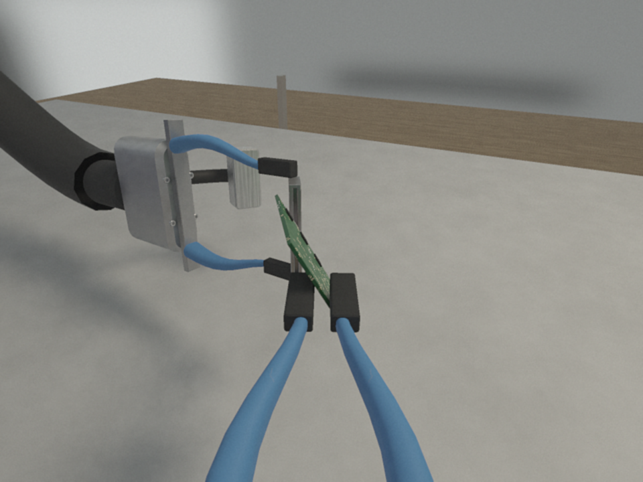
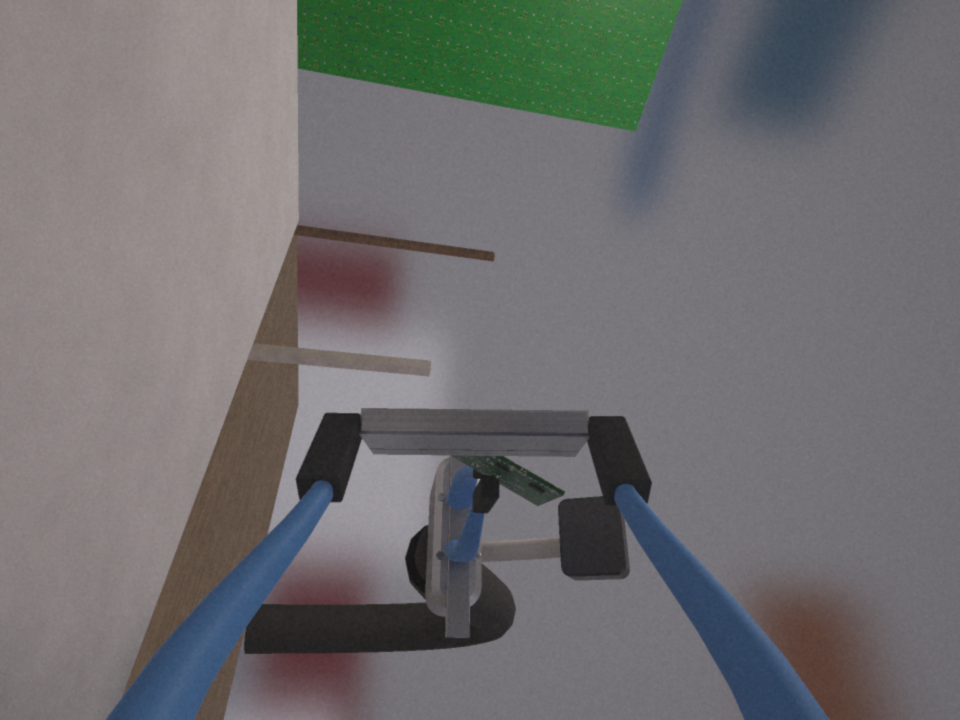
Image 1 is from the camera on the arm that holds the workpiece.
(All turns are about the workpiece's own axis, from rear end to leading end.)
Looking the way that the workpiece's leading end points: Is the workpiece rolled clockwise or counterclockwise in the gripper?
Counterclockwise

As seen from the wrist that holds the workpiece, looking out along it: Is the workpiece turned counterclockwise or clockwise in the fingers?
Counterclockwise
